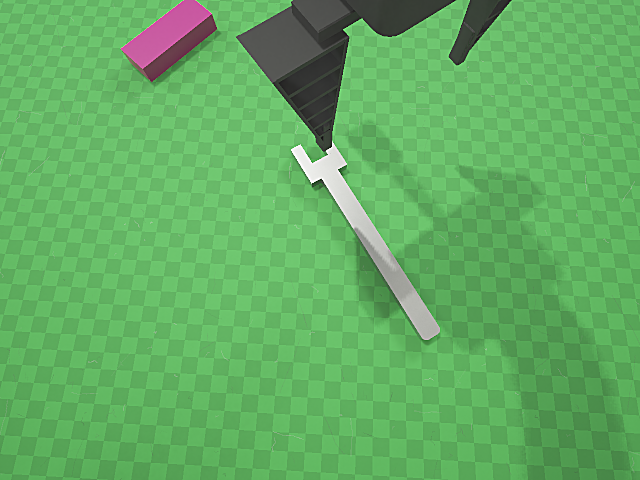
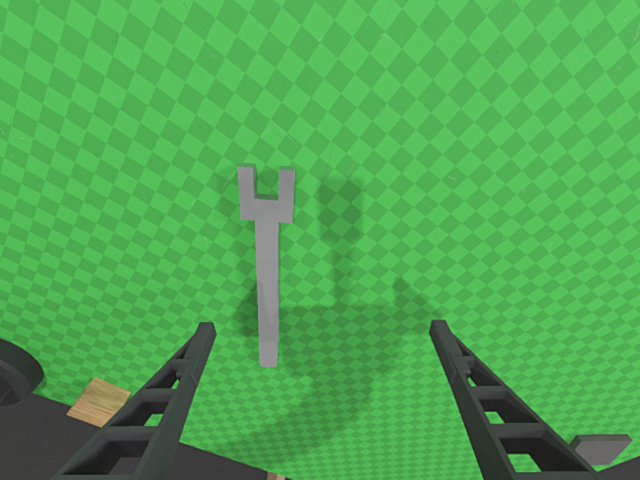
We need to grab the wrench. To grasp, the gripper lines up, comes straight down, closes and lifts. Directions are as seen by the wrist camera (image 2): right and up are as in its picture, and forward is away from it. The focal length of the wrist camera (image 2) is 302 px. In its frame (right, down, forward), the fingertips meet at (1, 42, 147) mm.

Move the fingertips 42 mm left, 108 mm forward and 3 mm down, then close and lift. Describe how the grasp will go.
It's held firmly, and lifts cleanly.

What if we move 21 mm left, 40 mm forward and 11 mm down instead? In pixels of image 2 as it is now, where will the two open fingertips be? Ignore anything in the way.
(204, 326) and (372, 324)

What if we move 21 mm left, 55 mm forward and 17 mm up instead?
(212, 278) and (368, 276)

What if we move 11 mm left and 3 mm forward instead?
(195, 326) and (405, 324)
